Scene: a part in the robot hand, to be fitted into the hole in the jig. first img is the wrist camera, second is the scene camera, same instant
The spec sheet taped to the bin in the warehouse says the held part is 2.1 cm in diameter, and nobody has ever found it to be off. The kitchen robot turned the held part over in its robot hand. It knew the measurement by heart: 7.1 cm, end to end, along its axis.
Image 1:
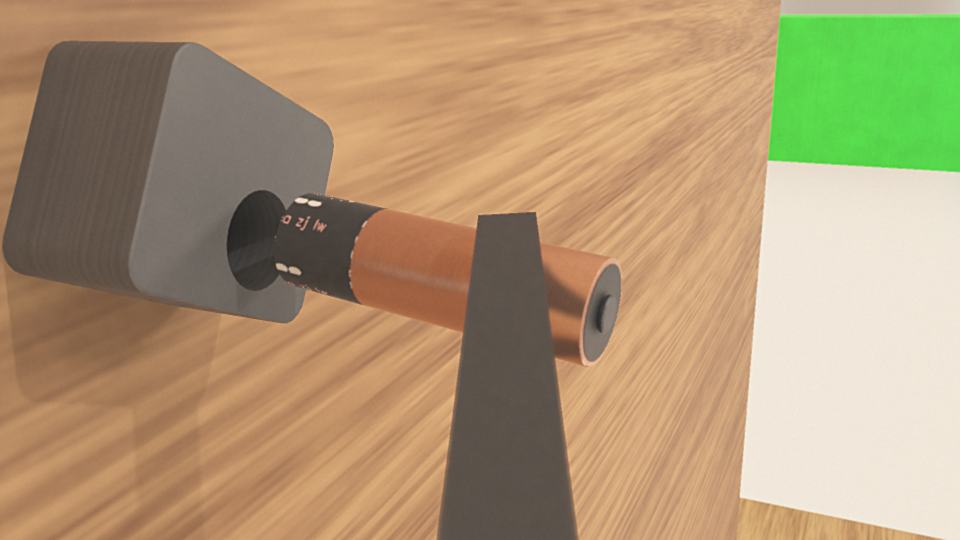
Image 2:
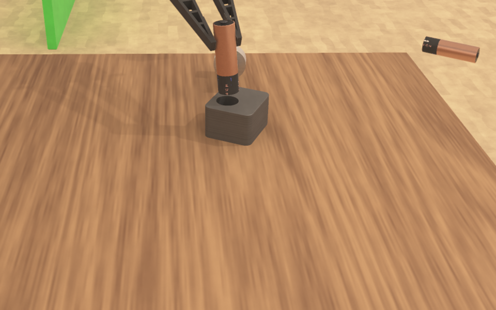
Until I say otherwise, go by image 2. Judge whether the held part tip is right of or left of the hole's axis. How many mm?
1.1 mm right
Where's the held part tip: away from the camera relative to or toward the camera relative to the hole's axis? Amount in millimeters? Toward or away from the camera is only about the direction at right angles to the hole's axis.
1.4 mm toward
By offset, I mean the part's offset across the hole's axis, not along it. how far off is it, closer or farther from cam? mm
closer, 1.4 mm
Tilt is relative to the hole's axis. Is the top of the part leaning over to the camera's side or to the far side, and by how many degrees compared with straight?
To the far side, 3 degrees.
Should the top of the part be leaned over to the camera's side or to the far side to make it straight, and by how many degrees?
To the camera's side, 3 degrees.
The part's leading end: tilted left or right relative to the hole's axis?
Right
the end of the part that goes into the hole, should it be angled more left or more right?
left
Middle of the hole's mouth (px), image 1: (260, 240)
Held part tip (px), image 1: (304, 239)
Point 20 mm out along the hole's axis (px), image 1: (336, 249)
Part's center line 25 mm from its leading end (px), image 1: (400, 263)
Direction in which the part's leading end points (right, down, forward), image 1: [-0.88, -0.21, 0.43]
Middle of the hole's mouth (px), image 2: (227, 100)
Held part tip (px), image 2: (228, 91)
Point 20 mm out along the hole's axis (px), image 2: (227, 82)
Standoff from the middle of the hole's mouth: 11.0 mm
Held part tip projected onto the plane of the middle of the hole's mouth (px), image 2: (228, 101)
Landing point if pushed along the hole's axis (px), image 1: (263, 234)
